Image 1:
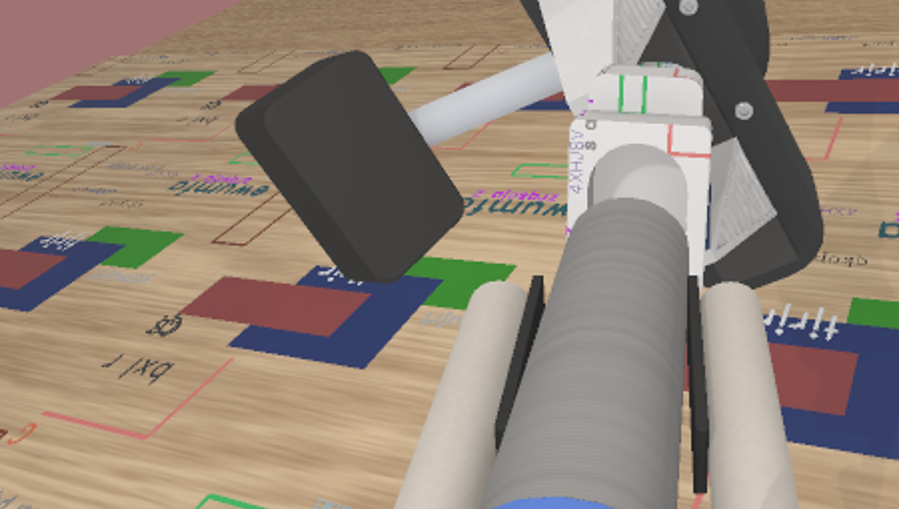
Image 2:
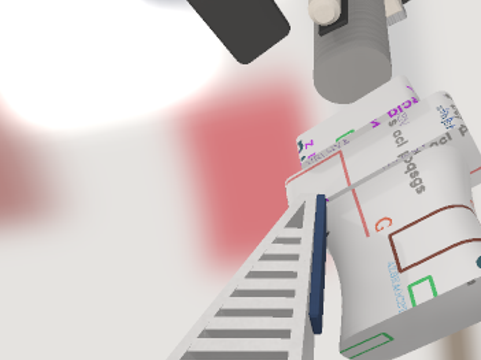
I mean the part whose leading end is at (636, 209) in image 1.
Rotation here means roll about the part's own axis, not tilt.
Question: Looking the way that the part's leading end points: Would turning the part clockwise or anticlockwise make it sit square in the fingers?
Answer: Clockwise

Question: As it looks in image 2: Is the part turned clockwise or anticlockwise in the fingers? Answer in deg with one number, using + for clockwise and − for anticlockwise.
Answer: -30

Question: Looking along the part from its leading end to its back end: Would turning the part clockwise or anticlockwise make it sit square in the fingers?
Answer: Anticlockwise
